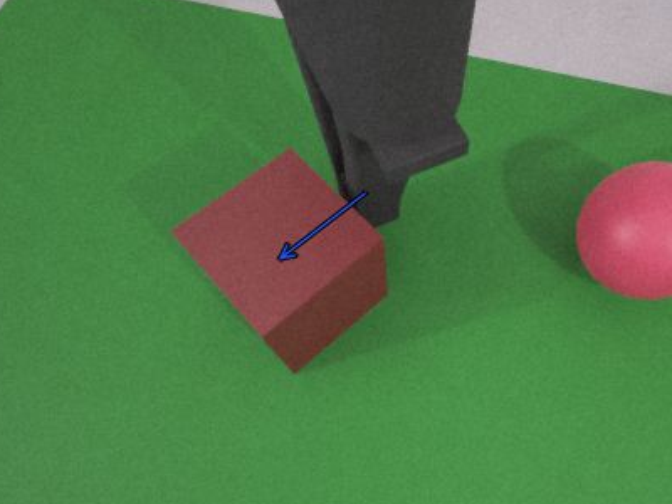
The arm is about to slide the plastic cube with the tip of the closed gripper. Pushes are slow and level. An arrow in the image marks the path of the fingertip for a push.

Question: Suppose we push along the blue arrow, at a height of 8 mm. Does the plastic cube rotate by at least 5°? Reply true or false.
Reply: true
